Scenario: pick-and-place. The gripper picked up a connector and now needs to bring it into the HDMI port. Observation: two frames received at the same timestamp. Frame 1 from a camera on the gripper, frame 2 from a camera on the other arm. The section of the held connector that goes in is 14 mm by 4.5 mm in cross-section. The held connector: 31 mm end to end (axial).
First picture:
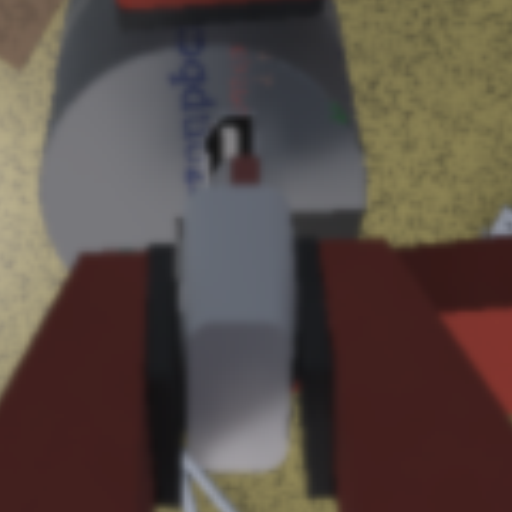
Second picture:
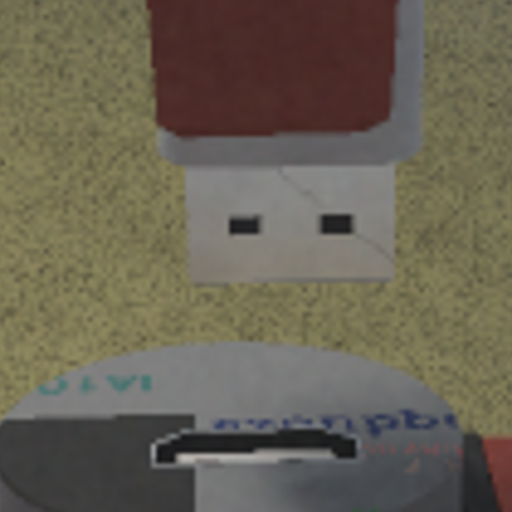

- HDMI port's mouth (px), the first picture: (231, 178)
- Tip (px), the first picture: (234, 217)
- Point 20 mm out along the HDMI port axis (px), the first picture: (235, 277)
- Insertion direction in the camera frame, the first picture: [-0.03, -0.55, 0.83]
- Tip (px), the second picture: (291, 273)
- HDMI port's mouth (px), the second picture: (255, 446)
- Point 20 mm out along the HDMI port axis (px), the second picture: (249, 180)
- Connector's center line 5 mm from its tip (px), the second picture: (290, 204)
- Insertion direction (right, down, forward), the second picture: [0.03, 0.89, 0.44]
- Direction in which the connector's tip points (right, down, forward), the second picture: [0.03, 0.90, 0.44]
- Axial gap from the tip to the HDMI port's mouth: 13 mm
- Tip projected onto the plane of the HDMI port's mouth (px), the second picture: (293, 446)
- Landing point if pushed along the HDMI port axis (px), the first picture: (232, 155)
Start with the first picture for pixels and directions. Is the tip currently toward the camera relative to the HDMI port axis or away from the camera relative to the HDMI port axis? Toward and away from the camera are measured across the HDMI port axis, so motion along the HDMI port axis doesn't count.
Toward
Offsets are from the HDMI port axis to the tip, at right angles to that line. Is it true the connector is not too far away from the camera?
Yes
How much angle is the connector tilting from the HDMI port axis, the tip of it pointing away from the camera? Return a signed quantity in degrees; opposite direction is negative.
0
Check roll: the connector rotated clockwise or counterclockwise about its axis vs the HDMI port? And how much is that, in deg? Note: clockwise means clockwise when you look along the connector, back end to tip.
Clockwise, 3°
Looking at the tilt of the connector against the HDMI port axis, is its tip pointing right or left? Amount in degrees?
0°
